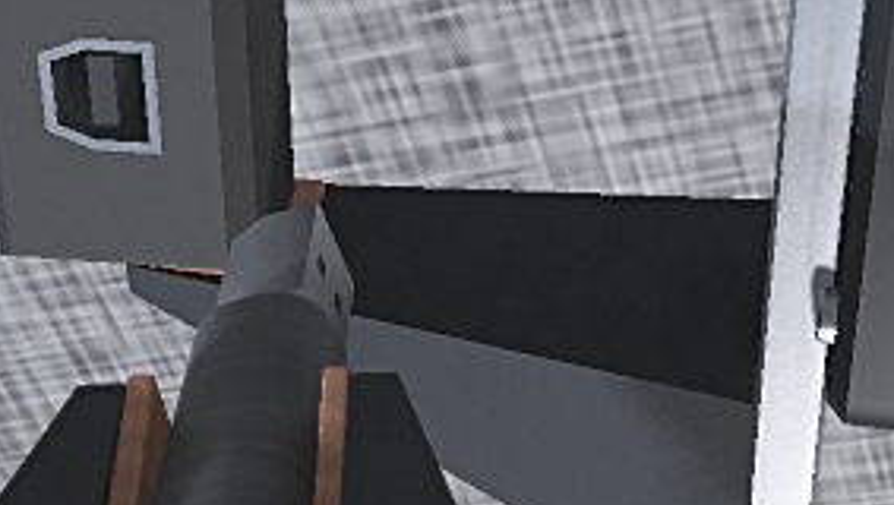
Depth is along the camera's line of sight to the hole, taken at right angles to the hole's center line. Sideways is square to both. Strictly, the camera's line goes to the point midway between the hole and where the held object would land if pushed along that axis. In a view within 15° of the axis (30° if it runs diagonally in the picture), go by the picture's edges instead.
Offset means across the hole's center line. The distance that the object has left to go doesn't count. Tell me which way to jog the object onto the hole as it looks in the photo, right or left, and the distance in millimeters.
Left, 19.2 millimeters
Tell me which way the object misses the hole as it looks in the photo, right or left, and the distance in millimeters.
Right, 19.2 millimeters
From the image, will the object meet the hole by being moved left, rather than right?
Yes
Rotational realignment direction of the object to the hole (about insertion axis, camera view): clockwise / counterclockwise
clockwise
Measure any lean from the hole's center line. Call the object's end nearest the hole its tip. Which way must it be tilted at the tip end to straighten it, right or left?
right
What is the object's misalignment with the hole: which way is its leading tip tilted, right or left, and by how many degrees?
Left, 5.7 degrees
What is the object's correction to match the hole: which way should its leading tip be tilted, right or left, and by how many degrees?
Right, 5.7 degrees
